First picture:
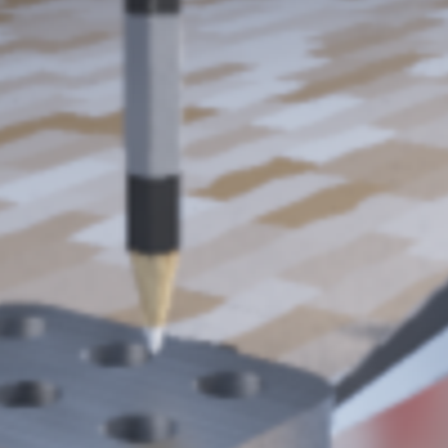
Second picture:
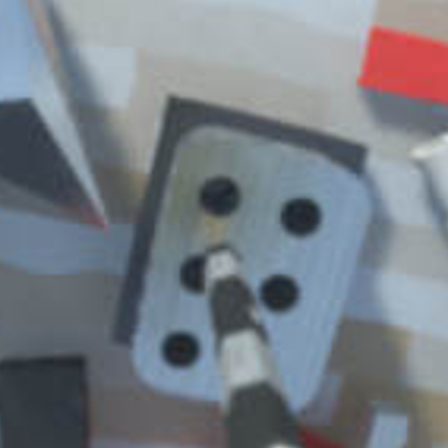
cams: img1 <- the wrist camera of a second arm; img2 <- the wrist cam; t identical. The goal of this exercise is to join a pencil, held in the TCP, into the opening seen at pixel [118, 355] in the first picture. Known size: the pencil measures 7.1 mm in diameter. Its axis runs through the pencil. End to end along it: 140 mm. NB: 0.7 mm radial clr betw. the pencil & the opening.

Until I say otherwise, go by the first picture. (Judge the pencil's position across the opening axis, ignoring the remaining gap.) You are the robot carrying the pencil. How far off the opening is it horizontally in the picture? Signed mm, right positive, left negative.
+4 mm
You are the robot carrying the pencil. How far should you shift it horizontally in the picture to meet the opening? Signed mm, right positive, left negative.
-4 mm
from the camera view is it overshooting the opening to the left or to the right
to the right
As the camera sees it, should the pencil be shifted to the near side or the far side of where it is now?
the far side
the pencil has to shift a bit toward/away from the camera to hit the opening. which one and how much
away, 6 mm
